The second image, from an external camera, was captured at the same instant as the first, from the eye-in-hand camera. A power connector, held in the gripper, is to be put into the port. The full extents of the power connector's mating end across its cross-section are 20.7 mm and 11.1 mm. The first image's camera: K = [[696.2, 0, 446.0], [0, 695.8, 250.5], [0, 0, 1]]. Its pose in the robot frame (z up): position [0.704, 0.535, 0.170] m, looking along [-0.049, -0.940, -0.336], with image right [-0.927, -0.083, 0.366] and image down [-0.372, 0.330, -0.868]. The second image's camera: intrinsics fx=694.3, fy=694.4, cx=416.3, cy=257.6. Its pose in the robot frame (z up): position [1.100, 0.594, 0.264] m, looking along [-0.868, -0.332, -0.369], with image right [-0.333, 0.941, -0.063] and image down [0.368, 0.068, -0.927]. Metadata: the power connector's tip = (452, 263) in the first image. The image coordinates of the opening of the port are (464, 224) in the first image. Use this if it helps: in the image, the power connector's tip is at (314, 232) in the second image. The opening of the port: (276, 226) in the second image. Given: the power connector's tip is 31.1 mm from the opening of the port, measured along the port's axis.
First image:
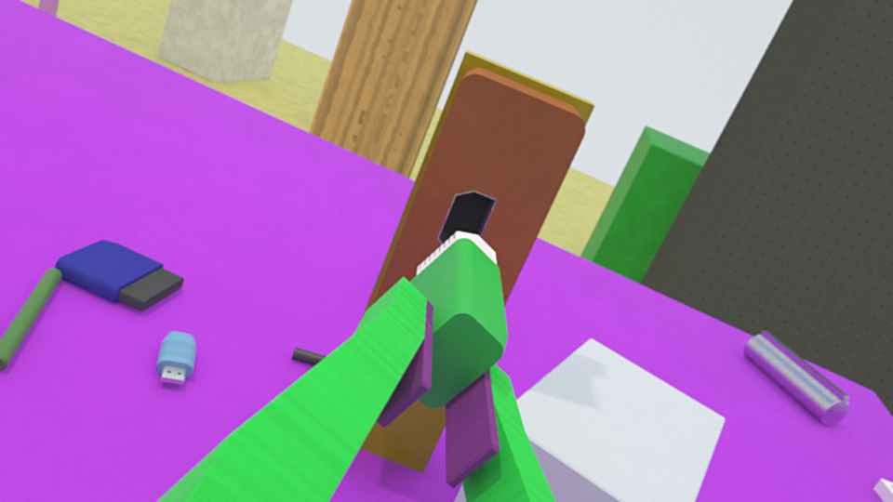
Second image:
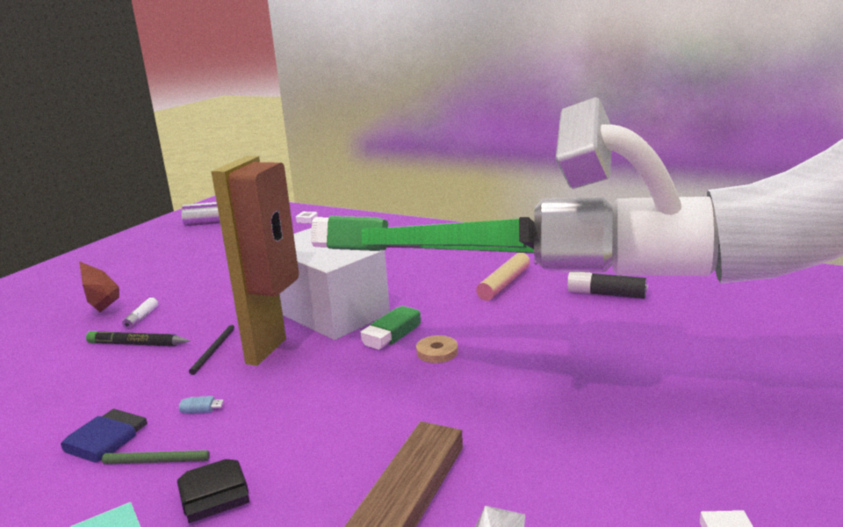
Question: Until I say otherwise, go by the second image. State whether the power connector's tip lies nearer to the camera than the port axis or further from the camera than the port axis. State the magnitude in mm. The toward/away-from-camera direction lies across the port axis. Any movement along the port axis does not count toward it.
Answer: 0 mm

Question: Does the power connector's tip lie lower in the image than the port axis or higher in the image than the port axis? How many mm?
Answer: 2 mm lower

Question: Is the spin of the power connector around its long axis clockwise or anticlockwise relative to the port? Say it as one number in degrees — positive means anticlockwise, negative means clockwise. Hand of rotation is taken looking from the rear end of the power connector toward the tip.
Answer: -25

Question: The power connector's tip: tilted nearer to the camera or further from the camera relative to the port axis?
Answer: nearer

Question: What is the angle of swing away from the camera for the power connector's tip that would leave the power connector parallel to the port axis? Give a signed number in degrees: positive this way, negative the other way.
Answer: 4

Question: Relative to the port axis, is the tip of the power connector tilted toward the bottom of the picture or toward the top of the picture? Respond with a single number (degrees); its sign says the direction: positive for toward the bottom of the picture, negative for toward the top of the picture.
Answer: 1

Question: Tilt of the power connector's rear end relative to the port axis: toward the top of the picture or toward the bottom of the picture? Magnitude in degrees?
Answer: 1 deg up
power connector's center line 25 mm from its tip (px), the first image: (450, 303)
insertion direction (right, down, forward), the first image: [0.09, -0.33, 0.94]
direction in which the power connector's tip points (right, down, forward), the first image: [0.02, -0.35, 0.94]
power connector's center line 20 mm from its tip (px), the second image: (340, 233)
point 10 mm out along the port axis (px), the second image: (288, 227)
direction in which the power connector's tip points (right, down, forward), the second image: [-0.96, -0.04, 0.27]
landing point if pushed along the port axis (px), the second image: (276, 229)
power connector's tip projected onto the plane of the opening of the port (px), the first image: (460, 228)
